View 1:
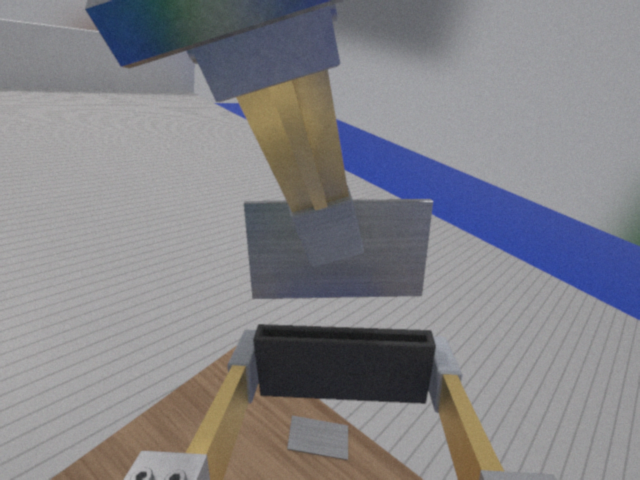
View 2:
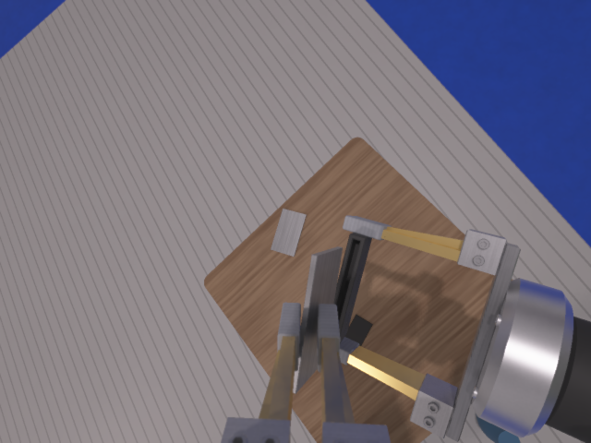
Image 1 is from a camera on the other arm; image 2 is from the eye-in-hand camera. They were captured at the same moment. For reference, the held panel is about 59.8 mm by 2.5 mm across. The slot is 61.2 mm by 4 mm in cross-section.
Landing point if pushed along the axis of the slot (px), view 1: [337, 330]
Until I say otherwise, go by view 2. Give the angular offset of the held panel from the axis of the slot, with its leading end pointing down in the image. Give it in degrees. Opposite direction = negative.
+1
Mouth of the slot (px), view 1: [343, 334]
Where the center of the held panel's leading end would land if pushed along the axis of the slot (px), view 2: [338, 296]
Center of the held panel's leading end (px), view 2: [331, 304]
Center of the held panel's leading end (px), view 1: [337, 296]
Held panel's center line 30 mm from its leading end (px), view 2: [308, 321]
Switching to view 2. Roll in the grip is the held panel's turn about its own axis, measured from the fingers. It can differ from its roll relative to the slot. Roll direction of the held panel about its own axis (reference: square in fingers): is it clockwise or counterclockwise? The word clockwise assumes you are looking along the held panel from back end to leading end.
Clockwise
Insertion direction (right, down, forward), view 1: [0.01, 0.89, 0.47]
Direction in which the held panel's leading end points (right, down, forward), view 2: [0.41, -0.02, 0.91]
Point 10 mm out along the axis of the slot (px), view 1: [343, 313]
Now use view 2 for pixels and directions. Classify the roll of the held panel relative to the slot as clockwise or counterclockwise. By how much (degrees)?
Counterclockwise, 5 deg
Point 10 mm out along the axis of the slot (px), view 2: [338, 298]
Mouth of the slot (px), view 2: [342, 293]
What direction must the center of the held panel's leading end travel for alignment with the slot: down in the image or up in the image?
Up
